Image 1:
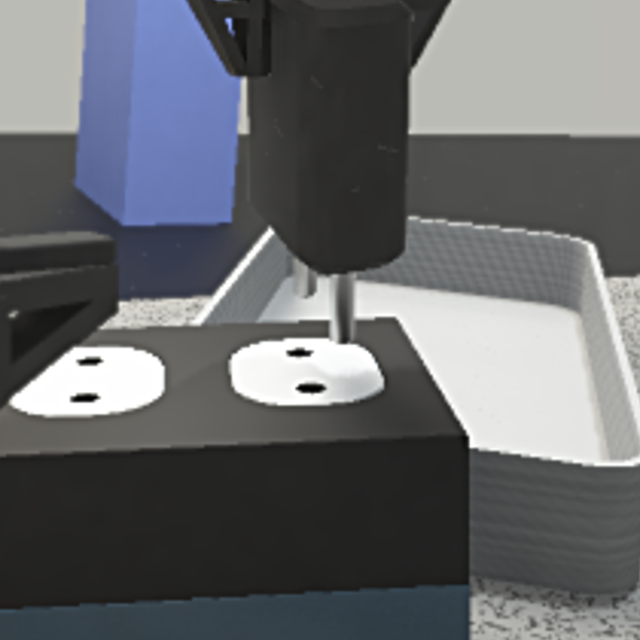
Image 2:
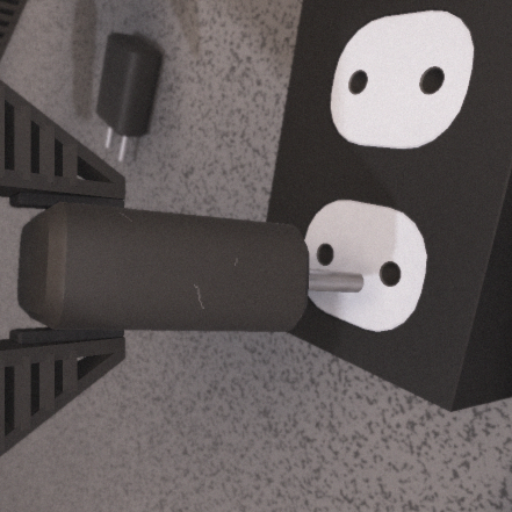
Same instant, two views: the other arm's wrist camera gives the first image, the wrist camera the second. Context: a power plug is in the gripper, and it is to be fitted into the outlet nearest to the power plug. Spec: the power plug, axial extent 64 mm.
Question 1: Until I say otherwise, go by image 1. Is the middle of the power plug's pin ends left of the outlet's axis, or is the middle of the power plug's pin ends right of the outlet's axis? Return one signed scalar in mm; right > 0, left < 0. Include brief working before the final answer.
Tip at (323, 316), outlet at (305, 369)
Gap along the axis ≈ 9.6 mm
Pushed straight in, it lands at (323, 365)
Its miss has a component of 18.6 px right
Scale that way ≈ 5.34 px/mm
Offset = 18.6 / 5.34 = 3.5 mm
=> +3.5
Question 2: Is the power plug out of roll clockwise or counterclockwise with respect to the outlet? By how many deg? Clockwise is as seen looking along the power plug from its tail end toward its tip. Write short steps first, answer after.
Across its tip, its midline runs from (312, 318) to (333, 314)
Matched to the outlet, that would run from (312, 317) to (334, 316)
So it's rolled about 14° counterclockwise
=> 14° counterclockwise
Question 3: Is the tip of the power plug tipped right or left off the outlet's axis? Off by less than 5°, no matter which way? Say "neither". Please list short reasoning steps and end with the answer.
Tip at (323, 316)
50 mm back along its center line: (325, 62)
If it were straight, that would be at (320, 51)
The difference has a component of 4.3 px right
At about 5.58 px/mm, that's 4.3 / 5.58 = 0.8 mm
Its tail end leans asin(0.8 / 50) = 1° that way, so its tip points left
=> neither
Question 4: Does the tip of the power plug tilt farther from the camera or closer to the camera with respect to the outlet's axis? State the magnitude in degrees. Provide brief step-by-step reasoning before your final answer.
If it were straight, the power plug would be seen about 72° from end-on
It's seen about 61° from end-on
Its tail end leans 72 - 61 = 11° closer to the camera, so its tip points farther from the camera
=> 11° farther
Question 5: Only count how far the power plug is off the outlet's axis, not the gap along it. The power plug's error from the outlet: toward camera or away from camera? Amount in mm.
Away from camera, 2.0 mm.
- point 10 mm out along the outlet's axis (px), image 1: (304, 317)
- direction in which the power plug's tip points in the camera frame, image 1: [0.01, 0.95, 0.30]
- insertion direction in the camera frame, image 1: [0.02, 0.99, 0.11]
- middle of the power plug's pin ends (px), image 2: (329, 281)
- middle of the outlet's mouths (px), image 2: (355, 263)
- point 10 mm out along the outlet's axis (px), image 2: (325, 263)
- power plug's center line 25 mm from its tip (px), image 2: (228, 276)
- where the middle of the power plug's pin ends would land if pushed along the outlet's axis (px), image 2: (358, 281)
